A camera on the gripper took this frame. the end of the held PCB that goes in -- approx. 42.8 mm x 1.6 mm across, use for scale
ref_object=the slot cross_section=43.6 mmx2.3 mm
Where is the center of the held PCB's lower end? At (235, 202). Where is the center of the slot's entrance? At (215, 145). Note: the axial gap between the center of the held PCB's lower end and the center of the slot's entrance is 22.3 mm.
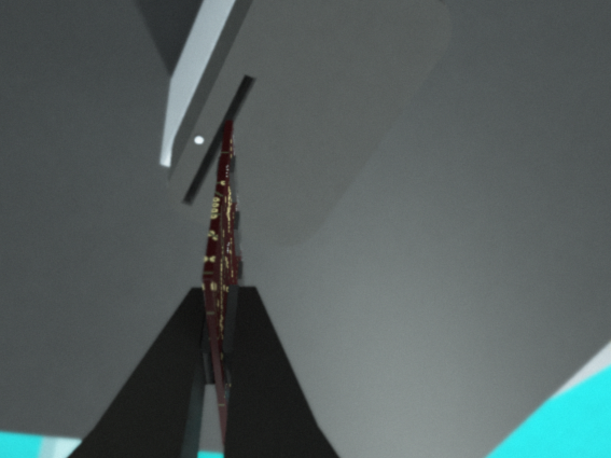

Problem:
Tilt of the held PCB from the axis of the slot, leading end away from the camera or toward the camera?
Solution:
Away
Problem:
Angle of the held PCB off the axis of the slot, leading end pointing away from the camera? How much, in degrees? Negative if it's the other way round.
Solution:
7
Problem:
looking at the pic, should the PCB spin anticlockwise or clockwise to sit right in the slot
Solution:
clockwise
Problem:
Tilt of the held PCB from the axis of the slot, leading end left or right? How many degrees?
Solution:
Right, 3°
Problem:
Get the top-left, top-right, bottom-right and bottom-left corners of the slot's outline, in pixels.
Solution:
(245, 75), (253, 79), (190, 204), (182, 201)
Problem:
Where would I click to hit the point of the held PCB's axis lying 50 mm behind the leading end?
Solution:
(219, 358)
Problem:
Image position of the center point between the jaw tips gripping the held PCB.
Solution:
(225, 300)
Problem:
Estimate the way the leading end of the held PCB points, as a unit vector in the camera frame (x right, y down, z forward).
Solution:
[0.00, -0.62, 0.79]
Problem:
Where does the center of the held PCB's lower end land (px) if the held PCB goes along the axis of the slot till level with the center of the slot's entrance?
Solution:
(235, 145)
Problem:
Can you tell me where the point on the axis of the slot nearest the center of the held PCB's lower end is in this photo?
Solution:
(213, 201)
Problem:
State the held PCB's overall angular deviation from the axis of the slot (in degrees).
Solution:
8°
